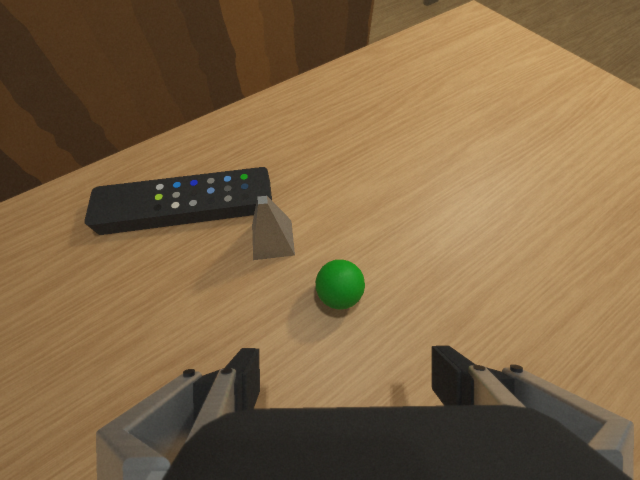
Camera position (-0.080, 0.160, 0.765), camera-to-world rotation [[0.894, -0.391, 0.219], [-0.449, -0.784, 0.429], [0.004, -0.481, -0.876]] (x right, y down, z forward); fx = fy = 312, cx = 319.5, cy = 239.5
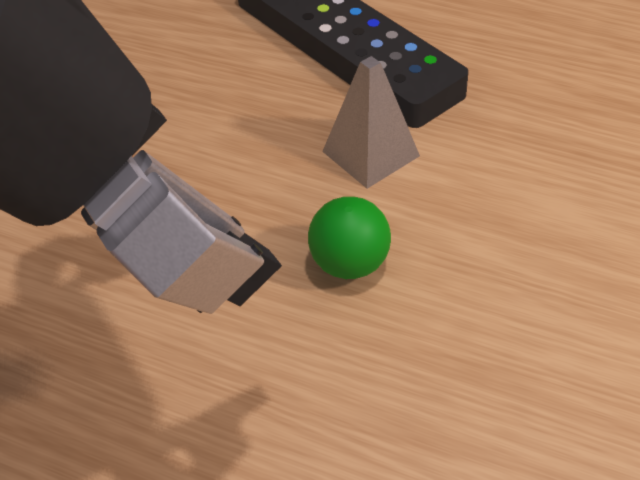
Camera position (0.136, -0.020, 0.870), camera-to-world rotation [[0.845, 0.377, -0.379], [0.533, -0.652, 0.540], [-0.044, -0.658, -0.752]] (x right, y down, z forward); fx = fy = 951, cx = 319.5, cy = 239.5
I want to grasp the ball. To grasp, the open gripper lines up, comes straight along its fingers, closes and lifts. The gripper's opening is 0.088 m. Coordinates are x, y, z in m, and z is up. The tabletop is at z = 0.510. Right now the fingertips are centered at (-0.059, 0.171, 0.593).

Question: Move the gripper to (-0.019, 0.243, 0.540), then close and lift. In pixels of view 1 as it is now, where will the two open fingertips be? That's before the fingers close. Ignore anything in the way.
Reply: (284, 265) and (396, 264)

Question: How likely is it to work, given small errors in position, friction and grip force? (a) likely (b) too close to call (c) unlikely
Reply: a

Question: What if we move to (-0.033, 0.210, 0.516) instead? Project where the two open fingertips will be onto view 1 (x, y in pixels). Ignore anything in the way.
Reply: (288, 319) and (398, 318)

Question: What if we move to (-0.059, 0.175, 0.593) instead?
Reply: (257, 362) and (427, 360)
